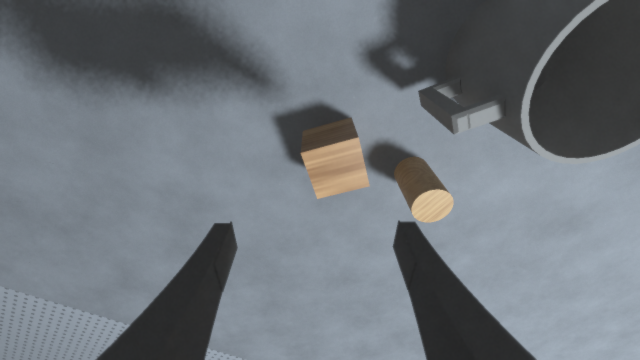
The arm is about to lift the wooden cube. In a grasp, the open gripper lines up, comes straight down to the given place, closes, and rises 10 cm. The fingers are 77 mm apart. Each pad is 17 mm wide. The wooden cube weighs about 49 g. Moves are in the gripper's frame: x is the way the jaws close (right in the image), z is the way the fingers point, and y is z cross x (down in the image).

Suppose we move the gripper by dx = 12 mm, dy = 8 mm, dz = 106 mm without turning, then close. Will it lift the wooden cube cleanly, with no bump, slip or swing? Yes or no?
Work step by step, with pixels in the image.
Open fingertips: (283, 152) and (376, 152)
Their height above the table: 18 mm
Way in: clear.
The fingers overlap it by 25 mm from their tips.
Width at the pads: 49 mm
Once gripped, the pads press on it about 15° from head-on.
Weight: about 49 g
Center of mass: (334, 157), 3 mm horizontally from the middle of where it's gripped
The pads can hold that.
Answer: Yes
